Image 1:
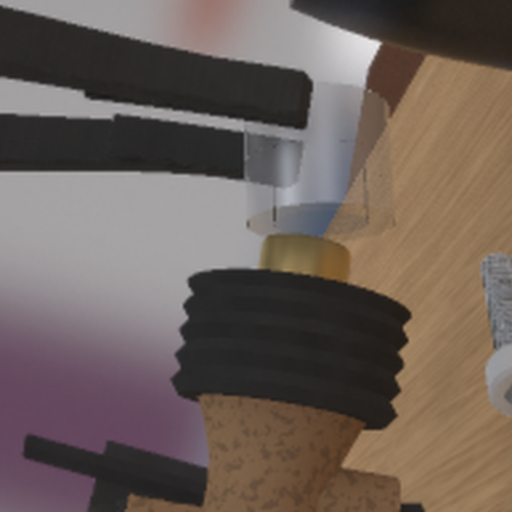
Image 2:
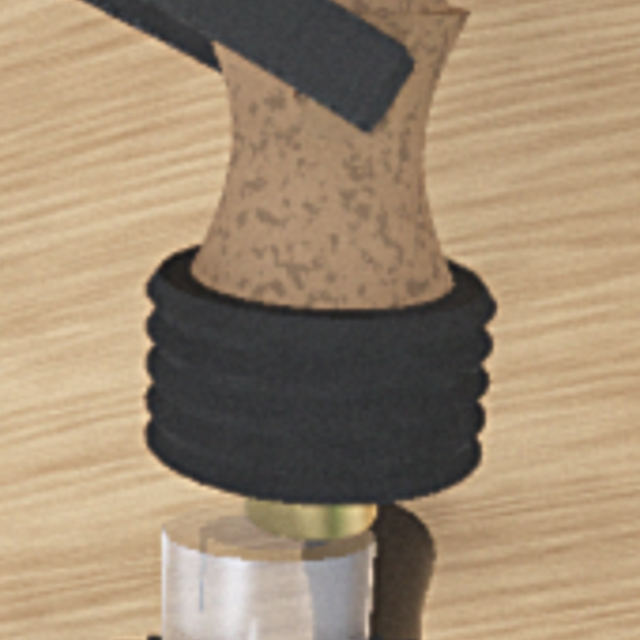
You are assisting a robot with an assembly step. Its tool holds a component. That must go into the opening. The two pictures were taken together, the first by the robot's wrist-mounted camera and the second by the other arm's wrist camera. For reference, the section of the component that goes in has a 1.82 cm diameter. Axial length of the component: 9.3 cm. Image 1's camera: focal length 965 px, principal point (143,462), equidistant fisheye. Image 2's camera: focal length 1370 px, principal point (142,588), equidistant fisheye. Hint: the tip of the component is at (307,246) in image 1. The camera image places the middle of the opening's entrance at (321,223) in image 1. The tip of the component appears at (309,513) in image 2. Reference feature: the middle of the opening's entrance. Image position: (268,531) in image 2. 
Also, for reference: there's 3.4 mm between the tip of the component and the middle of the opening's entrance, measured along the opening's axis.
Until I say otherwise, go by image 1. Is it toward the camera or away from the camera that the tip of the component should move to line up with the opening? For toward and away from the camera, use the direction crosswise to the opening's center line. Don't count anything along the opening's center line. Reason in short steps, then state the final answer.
Image 1: tip at (307,246), opening at (321,223)
Image 2: tip at (309,513), opening at (268,531)
Let g be the gap along the axis, d the offset away from image 1's camera, and s the offset to the right in image 1
s ≈ -2.9 mm
In image 1 it looks 4.6 mm out along the axis: 0.96 g + 0.27 d = 4.6
In image 2 it looks 5.4 mm across the axis (right is positive): 0.98 d - 0.18 s = 5.4
Solving: g = 3.4 mm, d = 5.0 mm
Answer: Toward

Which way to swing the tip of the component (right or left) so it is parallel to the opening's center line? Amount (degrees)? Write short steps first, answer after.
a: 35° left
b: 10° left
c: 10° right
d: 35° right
Tip at (307,246)
50 mm back along its center line: (267,494)
If it were straight, that would be at (312,497)
The difference has a component of 43.9 px left
At about 5.13 px/mm, that's 43.9 / 5.13 = 8.6 mm
Its tail end leans asin(8.6 / 50) = 10° that way, so its tip points right
Answer: b

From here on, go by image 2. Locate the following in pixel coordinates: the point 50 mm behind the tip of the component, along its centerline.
(327,145)

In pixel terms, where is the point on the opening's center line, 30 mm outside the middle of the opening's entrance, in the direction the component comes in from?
(276,314)

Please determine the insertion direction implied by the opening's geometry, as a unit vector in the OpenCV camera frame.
[-0.01, 0.95, 0.31]

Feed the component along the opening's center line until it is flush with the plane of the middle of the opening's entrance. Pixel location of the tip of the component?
(308,536)

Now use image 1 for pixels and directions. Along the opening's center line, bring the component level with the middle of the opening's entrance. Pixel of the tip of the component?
(306,230)
